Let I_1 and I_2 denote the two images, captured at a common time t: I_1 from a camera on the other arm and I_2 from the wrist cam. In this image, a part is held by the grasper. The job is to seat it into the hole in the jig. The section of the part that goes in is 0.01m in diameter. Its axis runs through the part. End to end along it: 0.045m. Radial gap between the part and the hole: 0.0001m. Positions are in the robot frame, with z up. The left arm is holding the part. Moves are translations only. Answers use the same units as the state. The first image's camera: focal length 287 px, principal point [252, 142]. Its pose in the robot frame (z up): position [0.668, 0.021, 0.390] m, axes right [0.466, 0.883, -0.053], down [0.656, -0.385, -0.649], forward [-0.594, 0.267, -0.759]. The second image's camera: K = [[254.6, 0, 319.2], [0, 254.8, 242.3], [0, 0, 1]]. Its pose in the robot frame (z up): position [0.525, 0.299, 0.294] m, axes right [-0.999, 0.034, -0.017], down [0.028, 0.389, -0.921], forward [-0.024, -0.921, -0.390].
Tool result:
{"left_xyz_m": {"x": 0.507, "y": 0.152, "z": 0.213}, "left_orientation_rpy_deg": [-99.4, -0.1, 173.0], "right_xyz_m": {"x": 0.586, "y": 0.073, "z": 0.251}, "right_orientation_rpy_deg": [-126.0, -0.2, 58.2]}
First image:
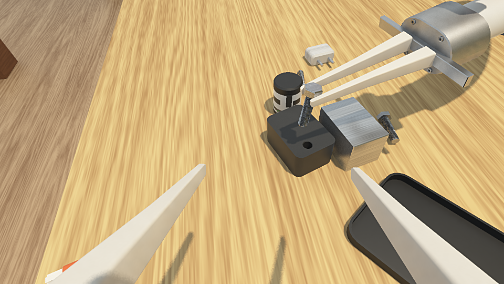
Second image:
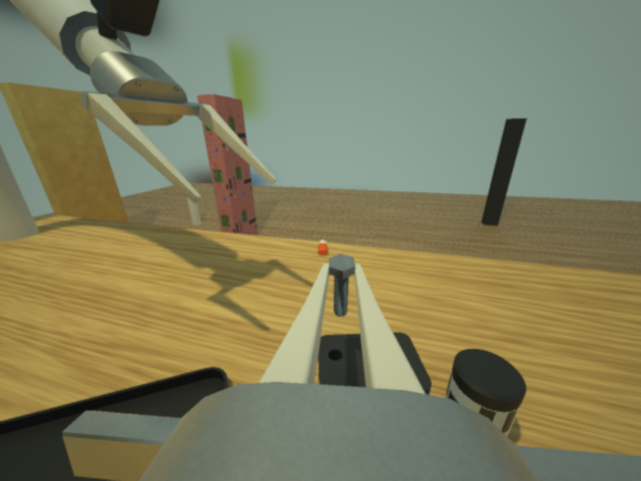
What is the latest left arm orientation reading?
[-99.4, -0.1, 173.0]

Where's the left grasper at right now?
{"x": 0.507, "y": 0.152, "z": 0.213}

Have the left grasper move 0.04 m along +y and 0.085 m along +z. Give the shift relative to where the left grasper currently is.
{"x": 0.000, "y": 0.040, "z": 0.085}
